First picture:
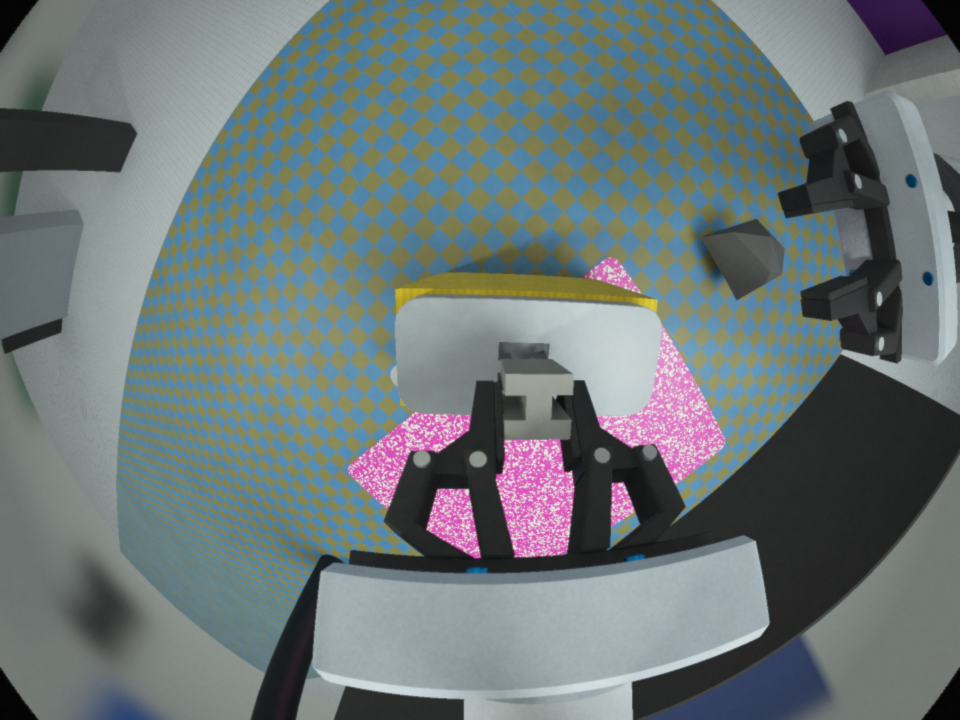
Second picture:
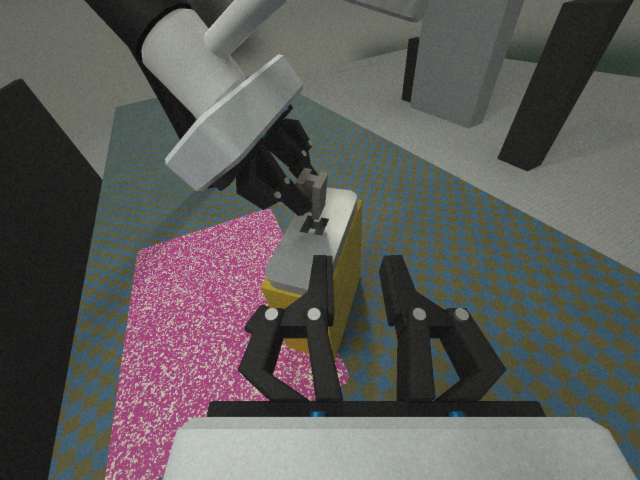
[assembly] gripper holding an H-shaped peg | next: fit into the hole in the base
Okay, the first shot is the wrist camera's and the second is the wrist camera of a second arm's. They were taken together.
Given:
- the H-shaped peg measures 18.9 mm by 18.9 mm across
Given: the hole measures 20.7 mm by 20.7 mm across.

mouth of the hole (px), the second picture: [314, 225]
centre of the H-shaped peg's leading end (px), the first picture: [526, 384]
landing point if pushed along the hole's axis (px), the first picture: [521, 369]
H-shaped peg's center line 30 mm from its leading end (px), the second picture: [312, 180]
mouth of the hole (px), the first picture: [523, 367]
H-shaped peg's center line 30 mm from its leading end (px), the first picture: [537, 405]
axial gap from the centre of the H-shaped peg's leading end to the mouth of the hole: 17.6 mm
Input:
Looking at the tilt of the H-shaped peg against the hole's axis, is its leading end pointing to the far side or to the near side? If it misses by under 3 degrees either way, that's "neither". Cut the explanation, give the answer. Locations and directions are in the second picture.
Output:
far side
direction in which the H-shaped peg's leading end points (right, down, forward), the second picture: [-0.05, 0.63, 0.78]
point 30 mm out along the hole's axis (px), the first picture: [533, 395]
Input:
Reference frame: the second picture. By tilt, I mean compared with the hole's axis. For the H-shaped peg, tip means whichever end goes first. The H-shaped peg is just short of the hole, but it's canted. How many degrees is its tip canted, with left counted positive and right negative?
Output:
+9°
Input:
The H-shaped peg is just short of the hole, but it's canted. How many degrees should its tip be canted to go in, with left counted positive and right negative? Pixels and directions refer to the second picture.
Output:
-9°
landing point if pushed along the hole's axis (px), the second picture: [313, 224]
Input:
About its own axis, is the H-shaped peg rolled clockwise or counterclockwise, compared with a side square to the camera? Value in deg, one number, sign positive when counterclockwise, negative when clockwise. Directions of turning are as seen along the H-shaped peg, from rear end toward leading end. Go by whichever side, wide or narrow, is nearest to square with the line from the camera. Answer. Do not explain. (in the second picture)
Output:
-18
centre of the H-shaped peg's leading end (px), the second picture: [311, 209]
